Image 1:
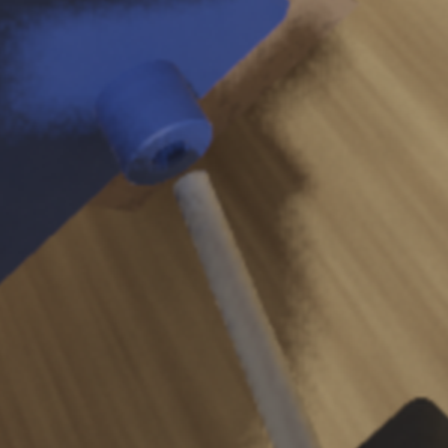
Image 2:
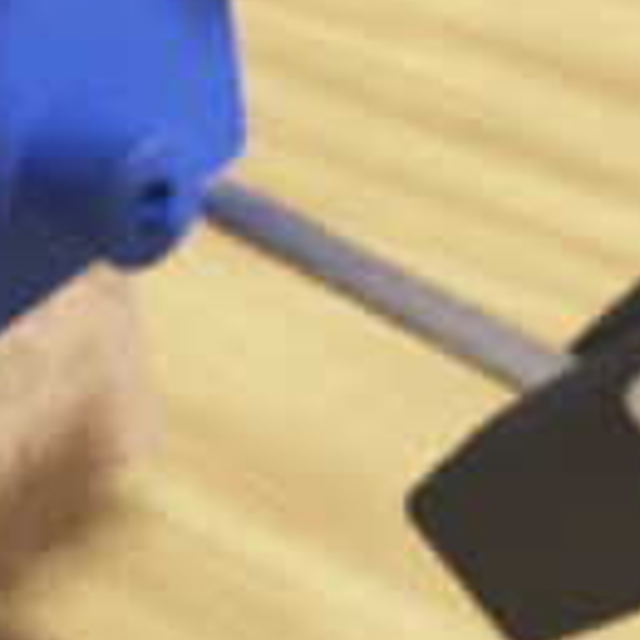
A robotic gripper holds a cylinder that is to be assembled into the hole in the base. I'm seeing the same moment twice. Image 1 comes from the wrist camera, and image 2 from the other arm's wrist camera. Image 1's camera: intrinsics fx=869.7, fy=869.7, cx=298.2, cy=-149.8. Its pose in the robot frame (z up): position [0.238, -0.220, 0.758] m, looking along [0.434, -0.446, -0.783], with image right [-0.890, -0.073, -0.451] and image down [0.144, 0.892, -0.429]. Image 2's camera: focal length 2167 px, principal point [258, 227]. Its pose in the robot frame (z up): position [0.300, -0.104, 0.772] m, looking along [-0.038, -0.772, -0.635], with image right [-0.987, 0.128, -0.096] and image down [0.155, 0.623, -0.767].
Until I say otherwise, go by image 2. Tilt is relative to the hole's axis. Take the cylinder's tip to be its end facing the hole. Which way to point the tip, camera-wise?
Toward the camera.
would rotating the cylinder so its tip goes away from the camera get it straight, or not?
no
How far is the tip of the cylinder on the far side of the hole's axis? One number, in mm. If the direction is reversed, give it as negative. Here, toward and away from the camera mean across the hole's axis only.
-1
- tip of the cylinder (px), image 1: [190, 182]
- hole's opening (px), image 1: [170, 155]
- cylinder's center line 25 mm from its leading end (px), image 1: [285, 417]
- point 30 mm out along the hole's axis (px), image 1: [304, 408]
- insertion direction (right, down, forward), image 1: [-0.52, -0.59, 0.62]
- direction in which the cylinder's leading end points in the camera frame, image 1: [-0.43, -0.61, 0.66]
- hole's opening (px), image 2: [156, 207]
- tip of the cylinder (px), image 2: [219, 200]
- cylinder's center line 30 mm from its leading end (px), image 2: [526, 366]
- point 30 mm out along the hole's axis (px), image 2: [470, 372]
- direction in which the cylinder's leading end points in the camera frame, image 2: [-0.67, -0.37, 0.64]
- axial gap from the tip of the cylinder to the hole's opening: 5 mm
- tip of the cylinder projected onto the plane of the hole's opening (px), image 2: [166, 173]
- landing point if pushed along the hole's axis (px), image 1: [169, 143]
